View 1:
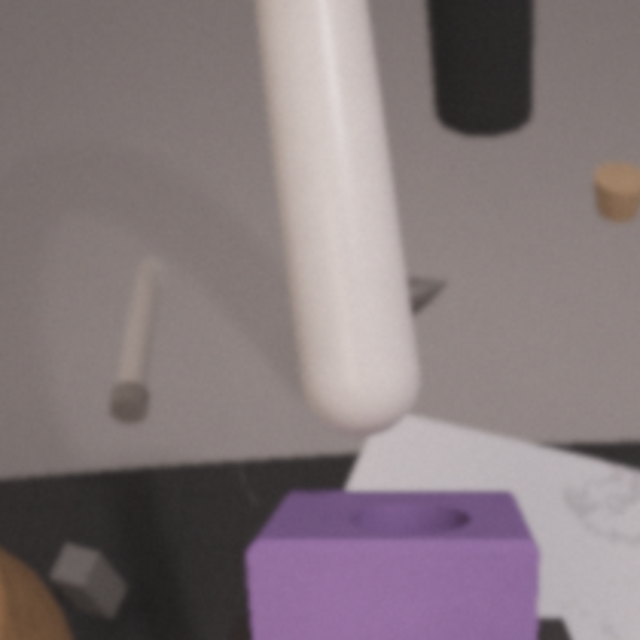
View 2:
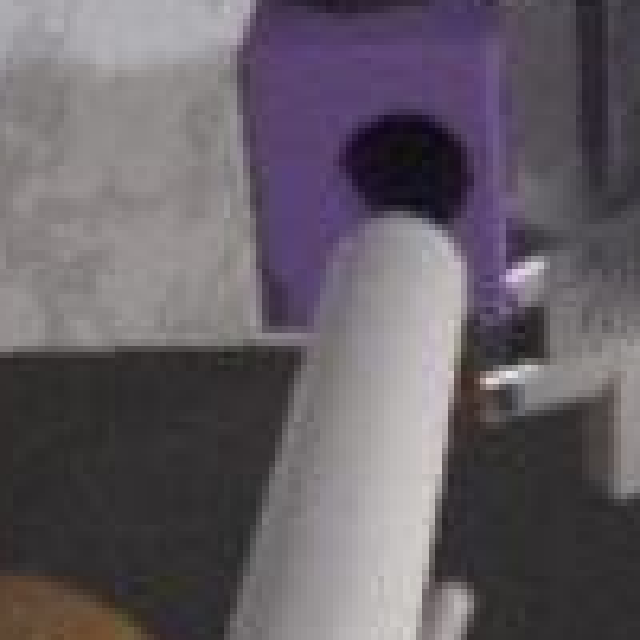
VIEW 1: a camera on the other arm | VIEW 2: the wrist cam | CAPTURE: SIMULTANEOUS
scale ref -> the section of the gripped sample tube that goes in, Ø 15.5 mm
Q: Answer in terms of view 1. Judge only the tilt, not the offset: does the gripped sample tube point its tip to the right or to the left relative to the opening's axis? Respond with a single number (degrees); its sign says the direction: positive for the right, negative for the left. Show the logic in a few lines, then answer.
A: Tip at (368, 435)
50 mm back along its center line: (321, 81)
If it were straight, that would be at (367, 64)
The difference has a component of 48.6 px to the left
At about 7.48 px/mm, that's 48.6 / 7.48 = 6.5 mm
Its back end leans asin(6.5 / 50) = 7° that way, so its tip points to the right
So: 7
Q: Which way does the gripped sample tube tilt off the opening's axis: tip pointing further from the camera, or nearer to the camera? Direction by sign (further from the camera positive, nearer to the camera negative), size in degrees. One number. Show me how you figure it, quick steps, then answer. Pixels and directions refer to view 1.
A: If it were straight, the gripped sample tube would be seen about 81° from end-on
It's seen about 88° from end-on
Its back end leans 88 - 81 = 7° further from the camera, so its tip points nearer to the camera
So: -7
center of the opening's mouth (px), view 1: (409, 518)
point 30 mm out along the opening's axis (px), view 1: (408, 293)
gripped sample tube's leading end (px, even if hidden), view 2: (402, 251)
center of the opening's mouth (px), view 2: (403, 176)
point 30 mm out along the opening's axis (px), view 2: (404, 265)
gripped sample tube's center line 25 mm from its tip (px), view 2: (379, 365)
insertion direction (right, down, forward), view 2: [0.04, -0.51, 0.86]
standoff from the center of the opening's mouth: 11.2 mm
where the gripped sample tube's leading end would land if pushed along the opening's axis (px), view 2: (402, 219)
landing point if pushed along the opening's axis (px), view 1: (370, 517)
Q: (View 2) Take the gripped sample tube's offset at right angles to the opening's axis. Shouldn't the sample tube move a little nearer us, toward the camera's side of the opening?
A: Yes
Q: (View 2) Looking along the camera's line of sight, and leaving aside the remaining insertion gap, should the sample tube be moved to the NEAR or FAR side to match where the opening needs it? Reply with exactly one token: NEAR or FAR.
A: NEAR
